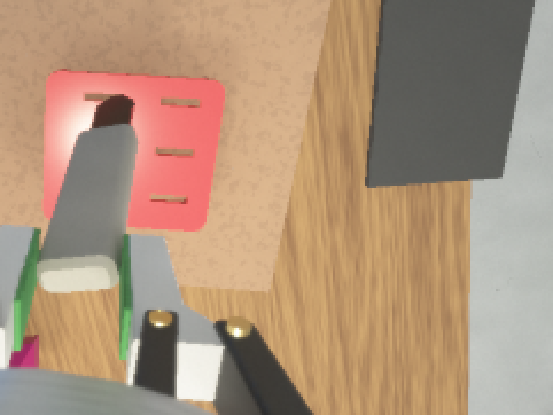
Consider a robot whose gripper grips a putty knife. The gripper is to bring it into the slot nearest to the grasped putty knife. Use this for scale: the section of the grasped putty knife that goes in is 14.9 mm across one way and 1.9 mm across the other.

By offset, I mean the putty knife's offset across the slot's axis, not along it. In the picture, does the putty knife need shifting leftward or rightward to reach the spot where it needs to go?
It needs shifting leftward.

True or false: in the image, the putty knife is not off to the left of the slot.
True

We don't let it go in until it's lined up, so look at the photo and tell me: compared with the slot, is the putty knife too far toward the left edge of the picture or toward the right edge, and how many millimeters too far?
Toward the right edge, 6 mm

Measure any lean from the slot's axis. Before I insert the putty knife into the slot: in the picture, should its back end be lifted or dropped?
Lifted

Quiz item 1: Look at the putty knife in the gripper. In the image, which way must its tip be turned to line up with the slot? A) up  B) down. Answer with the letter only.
B

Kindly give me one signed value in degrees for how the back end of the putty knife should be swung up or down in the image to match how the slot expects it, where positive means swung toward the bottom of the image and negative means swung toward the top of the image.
-11.5°

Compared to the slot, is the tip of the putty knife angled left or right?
Right.

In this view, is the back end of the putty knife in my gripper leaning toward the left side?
Yes

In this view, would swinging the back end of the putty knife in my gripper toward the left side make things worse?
Yes

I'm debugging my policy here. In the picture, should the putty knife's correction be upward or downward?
Downward

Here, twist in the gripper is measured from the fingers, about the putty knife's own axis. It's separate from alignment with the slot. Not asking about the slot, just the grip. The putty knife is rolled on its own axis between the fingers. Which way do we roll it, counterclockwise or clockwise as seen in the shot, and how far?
Clockwise, 16.5°

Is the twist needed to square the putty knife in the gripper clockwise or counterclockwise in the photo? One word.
clockwise

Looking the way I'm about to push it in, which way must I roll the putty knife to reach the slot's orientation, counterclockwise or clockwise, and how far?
Clockwise, 16.0°.
